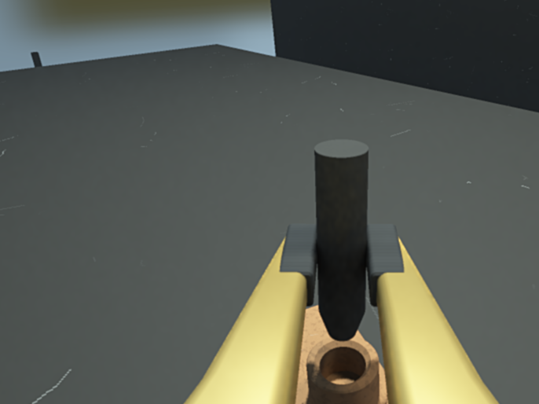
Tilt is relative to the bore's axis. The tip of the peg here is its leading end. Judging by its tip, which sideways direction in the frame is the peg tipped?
Left

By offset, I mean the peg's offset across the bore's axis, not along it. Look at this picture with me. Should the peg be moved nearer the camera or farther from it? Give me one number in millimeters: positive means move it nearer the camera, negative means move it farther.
+2 mm

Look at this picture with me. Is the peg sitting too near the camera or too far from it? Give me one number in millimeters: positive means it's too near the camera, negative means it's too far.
-2 mm

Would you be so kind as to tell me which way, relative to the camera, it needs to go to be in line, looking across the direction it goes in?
Toward the camera
